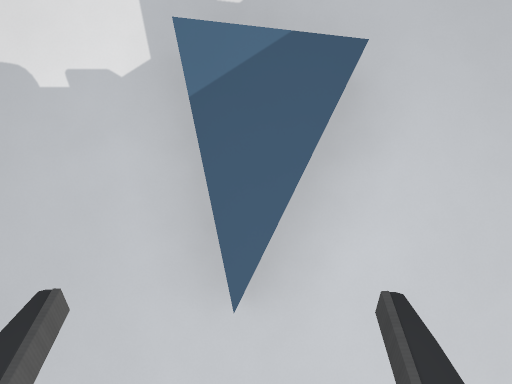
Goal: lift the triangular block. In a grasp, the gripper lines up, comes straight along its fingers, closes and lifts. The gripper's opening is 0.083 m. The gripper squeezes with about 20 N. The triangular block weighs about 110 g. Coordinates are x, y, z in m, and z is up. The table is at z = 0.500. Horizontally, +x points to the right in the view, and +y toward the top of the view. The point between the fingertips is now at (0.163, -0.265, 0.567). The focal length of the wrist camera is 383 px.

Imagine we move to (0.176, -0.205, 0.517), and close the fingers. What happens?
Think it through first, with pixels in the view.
Open fingertips: (166, 127) and (367, 128)
Their height above the table: 0.017 m
Way in: clear.
The fingers overlap it by 0.020 m from their tips.
Width at the pads: 0.053 m
Once gripped, the pads press on it about 20° from head-on.
Weight: about 110 g
Center of mass: (258, 128)
The pads can hold that.
Answer: It's held firmly, and lifts cleanly.

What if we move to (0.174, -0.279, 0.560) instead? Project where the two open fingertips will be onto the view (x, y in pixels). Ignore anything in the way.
(116, 345) and (411, 347)

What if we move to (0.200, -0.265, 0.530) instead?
(220, 278) and (449, 280)

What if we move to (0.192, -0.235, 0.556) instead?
(187, 190) and (461, 192)

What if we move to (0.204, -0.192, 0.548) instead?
(229, 64) and (479, 64)

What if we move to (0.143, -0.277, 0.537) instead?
(52, 318) and (293, 320)
